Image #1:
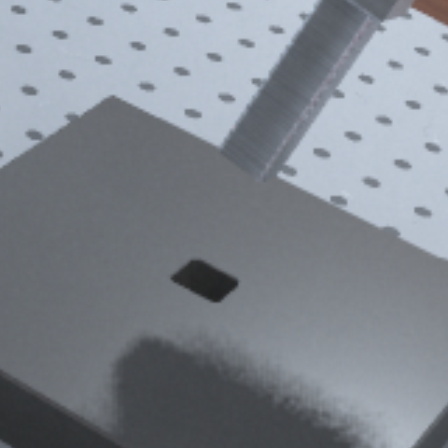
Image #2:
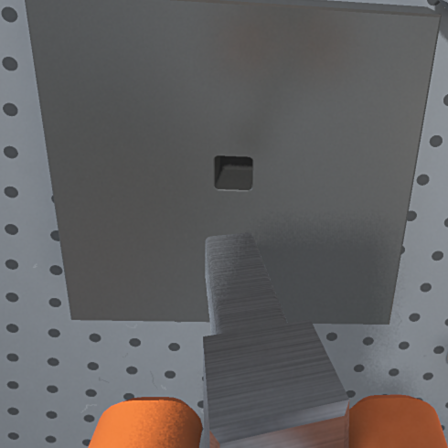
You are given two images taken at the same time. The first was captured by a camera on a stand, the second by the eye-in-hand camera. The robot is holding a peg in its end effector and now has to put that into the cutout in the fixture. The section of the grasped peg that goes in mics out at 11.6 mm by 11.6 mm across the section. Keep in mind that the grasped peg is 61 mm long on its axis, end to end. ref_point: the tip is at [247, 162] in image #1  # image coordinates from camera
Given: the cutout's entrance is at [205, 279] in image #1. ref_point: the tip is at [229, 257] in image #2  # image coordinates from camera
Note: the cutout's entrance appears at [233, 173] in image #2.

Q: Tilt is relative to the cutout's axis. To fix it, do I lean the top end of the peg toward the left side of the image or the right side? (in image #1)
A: Left side
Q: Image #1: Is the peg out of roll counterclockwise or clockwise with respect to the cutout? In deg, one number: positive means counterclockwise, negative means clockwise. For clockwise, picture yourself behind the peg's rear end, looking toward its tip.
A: 1
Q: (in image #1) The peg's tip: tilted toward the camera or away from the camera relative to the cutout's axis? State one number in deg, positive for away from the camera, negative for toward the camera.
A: -11
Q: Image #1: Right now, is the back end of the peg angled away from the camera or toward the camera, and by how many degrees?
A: Away from the camera, 11 degrees
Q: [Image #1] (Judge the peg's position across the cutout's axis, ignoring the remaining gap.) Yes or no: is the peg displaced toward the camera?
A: Yes
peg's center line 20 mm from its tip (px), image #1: [299, 85]
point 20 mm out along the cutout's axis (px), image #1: [227, 203]
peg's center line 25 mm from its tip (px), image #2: [242, 313]
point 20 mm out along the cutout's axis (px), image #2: [224, 211]
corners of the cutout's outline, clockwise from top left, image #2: [214, 156], [252, 157], [251, 190], [214, 189]
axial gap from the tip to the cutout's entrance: 33.7 mm
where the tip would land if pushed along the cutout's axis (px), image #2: [243, 184]
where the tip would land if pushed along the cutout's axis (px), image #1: [209, 293]
